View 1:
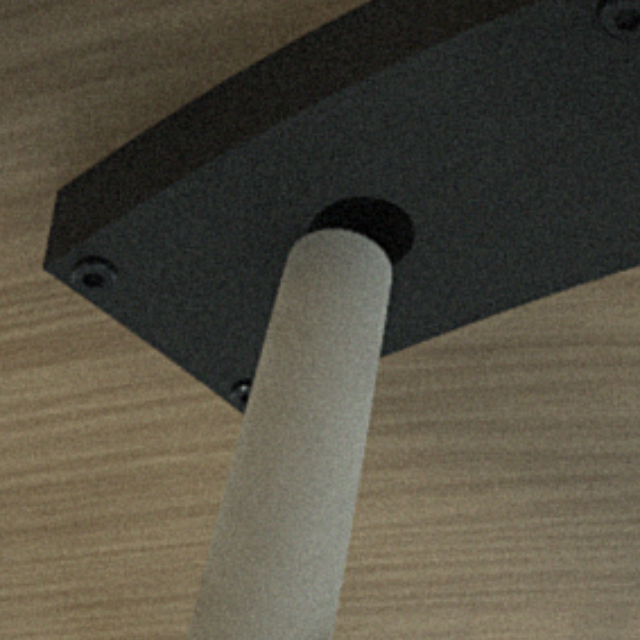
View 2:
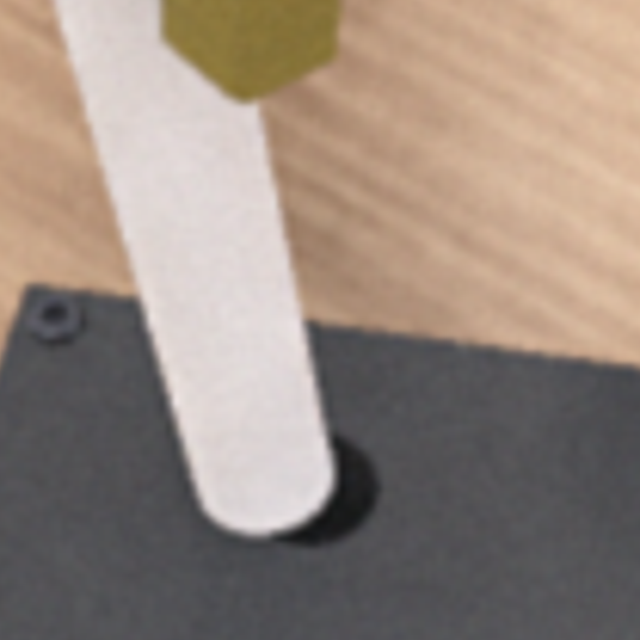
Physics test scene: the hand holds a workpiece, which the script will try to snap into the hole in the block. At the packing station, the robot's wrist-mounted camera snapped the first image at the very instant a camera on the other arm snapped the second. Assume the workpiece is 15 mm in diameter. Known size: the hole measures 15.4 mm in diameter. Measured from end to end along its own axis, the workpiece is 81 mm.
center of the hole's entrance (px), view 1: (361,236)
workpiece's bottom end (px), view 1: (339,270)
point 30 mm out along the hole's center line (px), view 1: (380,401)
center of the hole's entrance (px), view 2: (313,488)
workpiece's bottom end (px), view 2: (266,481)
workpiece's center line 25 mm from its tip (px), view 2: (225,319)
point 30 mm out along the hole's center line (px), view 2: (292,339)
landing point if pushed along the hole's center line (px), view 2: (268,494)
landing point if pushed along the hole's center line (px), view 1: (337,256)

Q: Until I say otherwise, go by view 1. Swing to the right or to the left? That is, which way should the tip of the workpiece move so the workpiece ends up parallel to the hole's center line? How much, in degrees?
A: 11° left

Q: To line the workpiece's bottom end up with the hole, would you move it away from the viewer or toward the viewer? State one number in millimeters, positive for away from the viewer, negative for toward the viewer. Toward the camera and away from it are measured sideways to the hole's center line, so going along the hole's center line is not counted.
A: -3.7

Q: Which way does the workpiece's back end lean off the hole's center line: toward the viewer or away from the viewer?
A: toward

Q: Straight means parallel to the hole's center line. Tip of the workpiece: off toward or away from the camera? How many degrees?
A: Away, 7°

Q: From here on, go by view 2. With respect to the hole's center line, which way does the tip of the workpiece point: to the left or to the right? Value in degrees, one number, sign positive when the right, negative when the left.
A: 2
